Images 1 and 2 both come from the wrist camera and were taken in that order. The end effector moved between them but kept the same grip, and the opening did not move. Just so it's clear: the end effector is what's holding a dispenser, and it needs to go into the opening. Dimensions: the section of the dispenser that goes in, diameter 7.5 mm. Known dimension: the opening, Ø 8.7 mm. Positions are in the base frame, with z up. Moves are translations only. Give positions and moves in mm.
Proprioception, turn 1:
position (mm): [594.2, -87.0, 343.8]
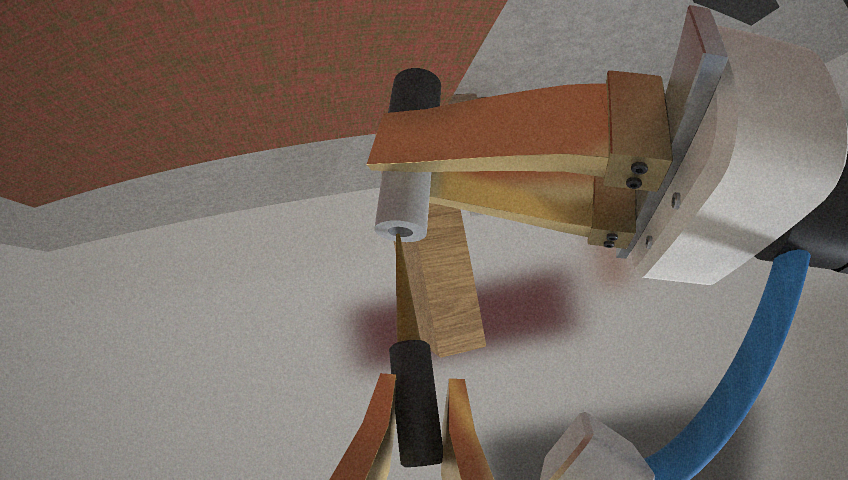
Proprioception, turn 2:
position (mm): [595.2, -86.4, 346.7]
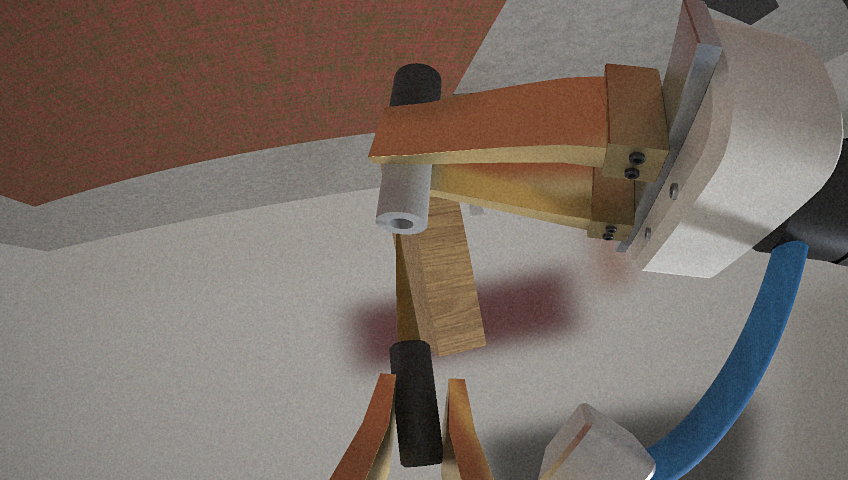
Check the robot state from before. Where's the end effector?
[595.2, -86.4, 346.7]
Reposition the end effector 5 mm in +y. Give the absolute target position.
[595.2, -81.4, 346.7]
